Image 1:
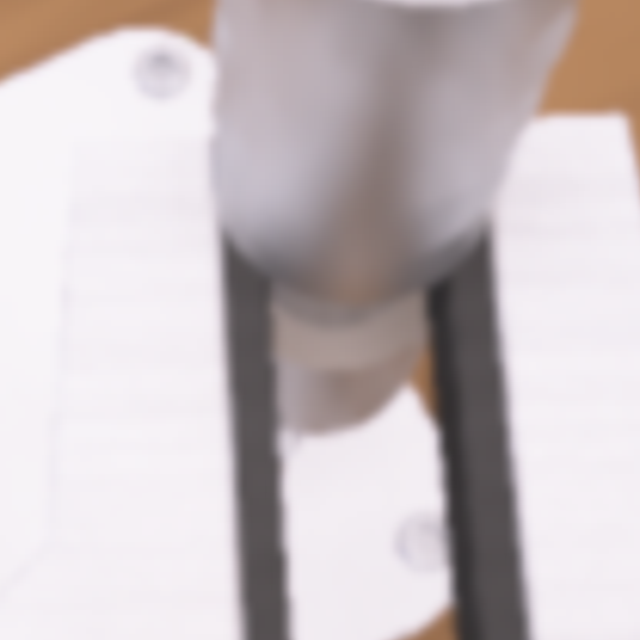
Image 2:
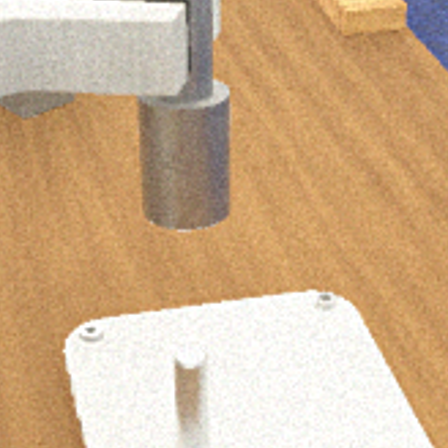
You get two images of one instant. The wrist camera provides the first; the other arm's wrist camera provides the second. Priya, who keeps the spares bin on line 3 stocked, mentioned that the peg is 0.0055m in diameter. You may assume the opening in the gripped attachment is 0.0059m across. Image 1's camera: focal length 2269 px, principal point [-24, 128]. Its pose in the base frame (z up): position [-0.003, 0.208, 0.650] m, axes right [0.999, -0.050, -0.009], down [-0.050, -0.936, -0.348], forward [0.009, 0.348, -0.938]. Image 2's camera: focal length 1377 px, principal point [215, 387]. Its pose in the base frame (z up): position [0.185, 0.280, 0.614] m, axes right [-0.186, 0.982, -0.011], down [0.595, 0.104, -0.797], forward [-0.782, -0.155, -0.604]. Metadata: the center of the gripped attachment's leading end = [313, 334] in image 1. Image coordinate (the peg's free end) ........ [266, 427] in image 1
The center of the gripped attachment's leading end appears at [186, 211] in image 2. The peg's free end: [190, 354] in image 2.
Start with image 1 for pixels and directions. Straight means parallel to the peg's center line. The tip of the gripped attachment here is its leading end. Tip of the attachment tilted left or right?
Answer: Right

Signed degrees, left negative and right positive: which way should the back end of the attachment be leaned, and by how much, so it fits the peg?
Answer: +4°
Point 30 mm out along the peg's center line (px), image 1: [322, 312]
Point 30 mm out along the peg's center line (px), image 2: [186, 181]
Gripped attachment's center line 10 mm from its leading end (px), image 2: [184, 145]
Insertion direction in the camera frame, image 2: [0.01, 0.80, 0.60]
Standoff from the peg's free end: 25.1 mm
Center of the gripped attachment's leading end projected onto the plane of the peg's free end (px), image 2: [190, 355]
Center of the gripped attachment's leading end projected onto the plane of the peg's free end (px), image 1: [267, 427]
